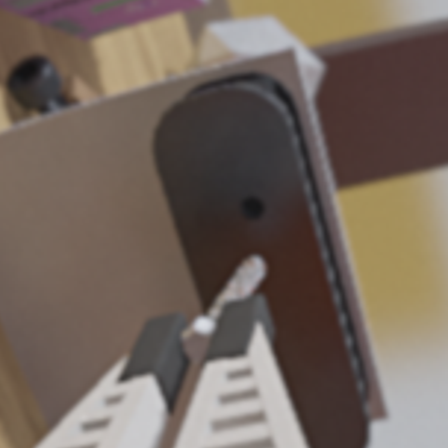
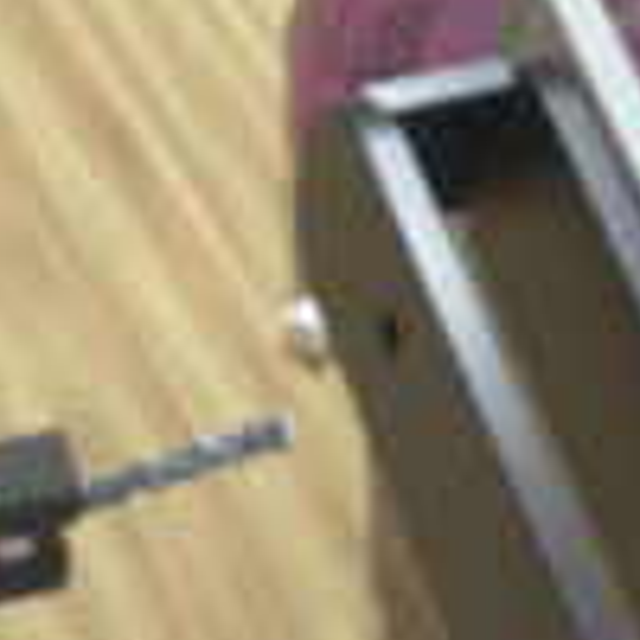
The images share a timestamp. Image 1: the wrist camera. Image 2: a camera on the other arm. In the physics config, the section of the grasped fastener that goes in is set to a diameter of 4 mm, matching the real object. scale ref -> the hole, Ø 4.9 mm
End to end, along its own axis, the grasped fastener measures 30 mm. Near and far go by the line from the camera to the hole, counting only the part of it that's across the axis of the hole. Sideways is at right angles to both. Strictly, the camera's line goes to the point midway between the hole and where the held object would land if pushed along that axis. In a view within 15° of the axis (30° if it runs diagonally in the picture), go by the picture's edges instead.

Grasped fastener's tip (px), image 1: (254, 267)
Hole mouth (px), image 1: (252, 208)
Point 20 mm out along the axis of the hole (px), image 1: (239, 242)
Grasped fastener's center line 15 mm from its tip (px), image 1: (229, 304)
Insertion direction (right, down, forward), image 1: [-0.03, -0.45, 0.89]
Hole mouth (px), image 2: (389, 332)
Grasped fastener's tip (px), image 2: (288, 428)
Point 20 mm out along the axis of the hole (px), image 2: (191, 376)
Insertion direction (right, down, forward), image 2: [0.97, -0.22, 0.10]
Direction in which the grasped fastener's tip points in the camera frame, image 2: [0.94, -0.32, -0.07]
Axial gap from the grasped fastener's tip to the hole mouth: 13 mm
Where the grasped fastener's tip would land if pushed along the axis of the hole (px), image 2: (416, 399)
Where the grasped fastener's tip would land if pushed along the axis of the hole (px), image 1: (261, 243)

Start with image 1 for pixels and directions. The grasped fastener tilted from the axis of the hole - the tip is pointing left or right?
Right

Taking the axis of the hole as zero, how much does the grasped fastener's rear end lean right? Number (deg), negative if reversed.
-9

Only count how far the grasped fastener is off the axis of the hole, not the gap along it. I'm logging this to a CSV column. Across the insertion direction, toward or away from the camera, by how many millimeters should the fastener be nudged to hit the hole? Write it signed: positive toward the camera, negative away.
6

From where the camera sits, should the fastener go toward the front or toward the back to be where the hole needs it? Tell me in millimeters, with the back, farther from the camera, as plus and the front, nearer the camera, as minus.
-6 mm

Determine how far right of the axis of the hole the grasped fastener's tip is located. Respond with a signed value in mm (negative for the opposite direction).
4

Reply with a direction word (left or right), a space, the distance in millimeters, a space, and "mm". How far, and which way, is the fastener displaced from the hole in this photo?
right 4 mm

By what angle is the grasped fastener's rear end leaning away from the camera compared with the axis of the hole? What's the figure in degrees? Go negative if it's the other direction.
7
